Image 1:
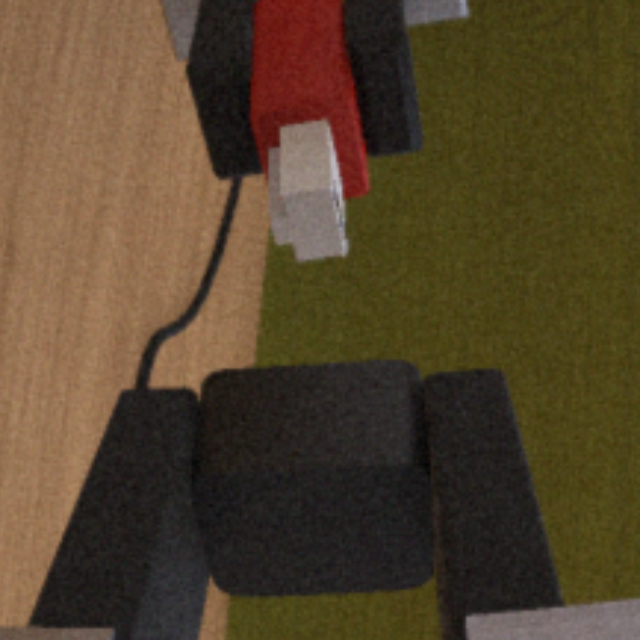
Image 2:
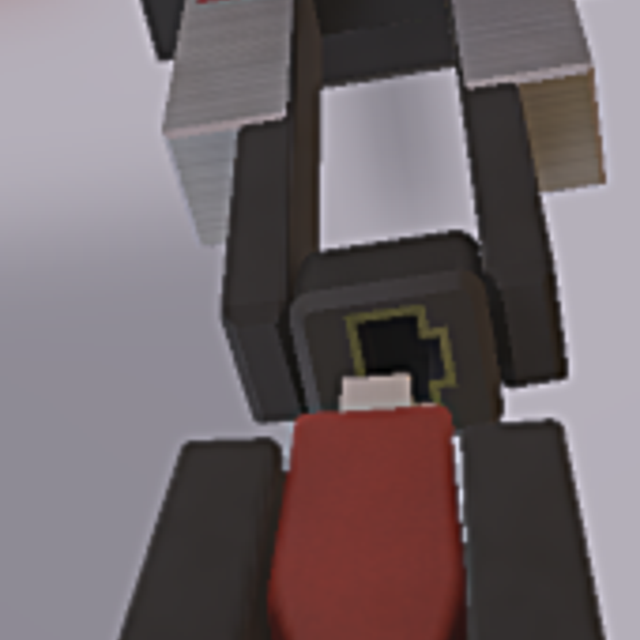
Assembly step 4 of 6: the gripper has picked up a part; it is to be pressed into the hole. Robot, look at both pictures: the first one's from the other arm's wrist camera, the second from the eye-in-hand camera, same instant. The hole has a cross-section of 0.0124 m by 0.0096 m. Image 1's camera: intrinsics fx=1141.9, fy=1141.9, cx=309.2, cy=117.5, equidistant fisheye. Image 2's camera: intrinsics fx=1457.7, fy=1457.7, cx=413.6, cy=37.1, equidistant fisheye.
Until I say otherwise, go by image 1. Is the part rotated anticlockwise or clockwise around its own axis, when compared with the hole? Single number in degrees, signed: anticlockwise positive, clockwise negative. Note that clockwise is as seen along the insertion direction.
-5
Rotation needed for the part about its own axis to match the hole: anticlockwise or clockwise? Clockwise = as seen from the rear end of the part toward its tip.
anticlockwise
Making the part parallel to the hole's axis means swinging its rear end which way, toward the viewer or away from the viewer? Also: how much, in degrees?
2° away
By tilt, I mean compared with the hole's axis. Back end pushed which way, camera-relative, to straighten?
Away from the camera.
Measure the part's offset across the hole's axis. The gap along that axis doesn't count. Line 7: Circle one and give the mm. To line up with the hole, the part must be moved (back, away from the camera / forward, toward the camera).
Back, away from the camera, 5.6 mm
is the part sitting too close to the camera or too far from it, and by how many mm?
too close to the camera, 5.6 mm
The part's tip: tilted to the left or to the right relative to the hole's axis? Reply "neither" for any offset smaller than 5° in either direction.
neither
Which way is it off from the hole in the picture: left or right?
Left
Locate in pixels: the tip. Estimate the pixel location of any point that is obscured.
(314, 225)
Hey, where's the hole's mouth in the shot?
(318, 416)
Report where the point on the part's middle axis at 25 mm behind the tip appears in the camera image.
(309, 114)
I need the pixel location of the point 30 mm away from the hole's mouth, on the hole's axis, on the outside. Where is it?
(319, 249)
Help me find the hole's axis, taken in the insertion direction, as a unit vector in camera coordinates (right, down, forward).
[-0.01, 0.53, -0.85]
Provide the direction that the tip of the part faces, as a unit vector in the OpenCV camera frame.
[0.02, 0.57, -0.82]
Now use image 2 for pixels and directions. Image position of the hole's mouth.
(394, 364)
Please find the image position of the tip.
(381, 428)
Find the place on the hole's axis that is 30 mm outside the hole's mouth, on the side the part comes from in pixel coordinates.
(388, 486)
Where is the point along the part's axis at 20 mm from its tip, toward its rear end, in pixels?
(379, 520)
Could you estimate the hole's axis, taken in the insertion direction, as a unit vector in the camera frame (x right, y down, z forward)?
[0.01, -0.20, 0.98]
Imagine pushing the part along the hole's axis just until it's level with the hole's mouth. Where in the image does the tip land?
(387, 321)
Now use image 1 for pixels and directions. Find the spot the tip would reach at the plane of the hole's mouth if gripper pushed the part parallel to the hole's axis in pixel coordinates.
(313, 382)
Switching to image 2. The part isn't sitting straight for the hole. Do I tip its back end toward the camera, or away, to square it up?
Away
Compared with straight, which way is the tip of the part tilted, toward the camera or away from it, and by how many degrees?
Away from the camera, 3°
